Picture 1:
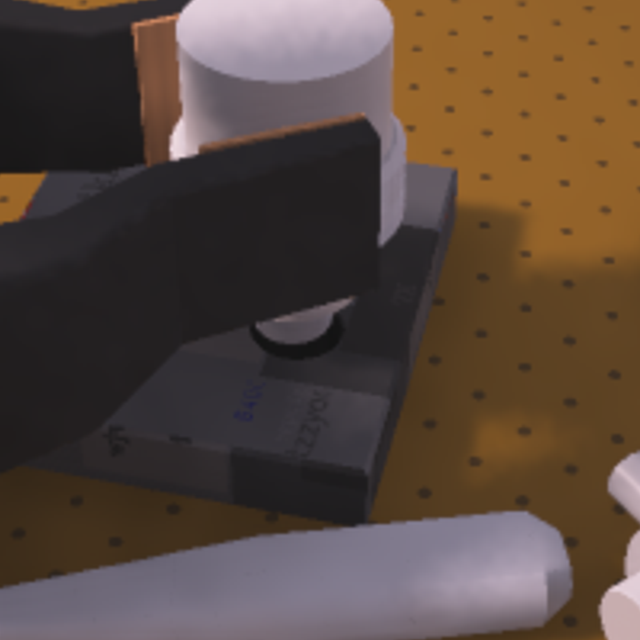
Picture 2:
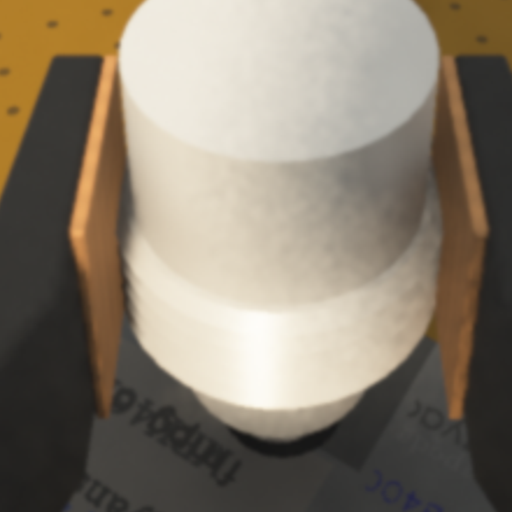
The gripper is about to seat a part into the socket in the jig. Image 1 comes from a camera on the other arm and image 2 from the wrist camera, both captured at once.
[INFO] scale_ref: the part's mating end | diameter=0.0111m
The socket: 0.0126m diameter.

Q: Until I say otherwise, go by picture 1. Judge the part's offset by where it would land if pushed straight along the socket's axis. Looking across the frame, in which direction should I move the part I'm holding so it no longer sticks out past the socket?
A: To the right.

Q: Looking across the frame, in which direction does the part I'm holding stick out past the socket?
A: To the left.

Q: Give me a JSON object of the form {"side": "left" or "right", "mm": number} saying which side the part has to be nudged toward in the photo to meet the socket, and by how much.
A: {"side": "right", "mm": 0.7}
